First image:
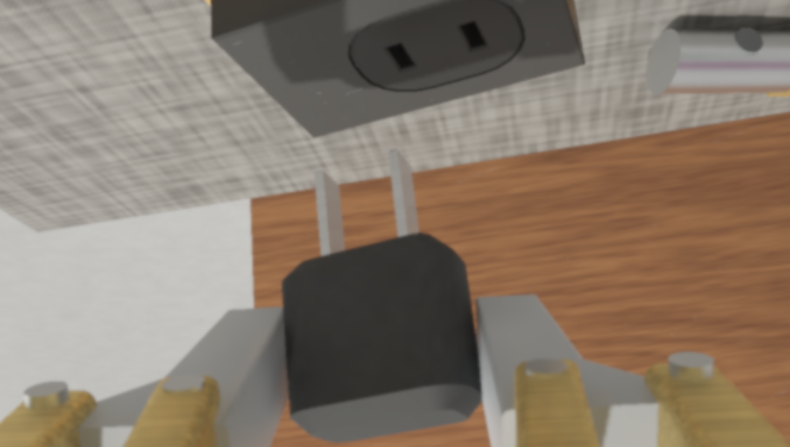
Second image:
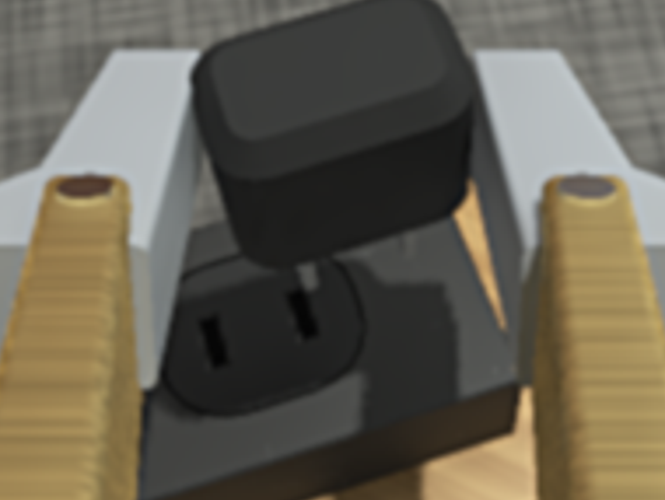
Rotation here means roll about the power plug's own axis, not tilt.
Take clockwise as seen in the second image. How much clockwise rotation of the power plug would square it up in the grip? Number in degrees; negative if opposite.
17
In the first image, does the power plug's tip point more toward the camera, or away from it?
Away
